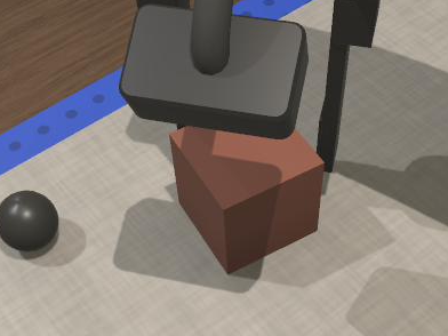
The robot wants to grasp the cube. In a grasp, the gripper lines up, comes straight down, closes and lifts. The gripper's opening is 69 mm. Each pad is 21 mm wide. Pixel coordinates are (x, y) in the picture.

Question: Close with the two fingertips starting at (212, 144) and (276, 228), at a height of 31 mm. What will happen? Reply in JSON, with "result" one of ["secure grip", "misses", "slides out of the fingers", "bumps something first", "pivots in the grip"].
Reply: {"result": "secure grip"}
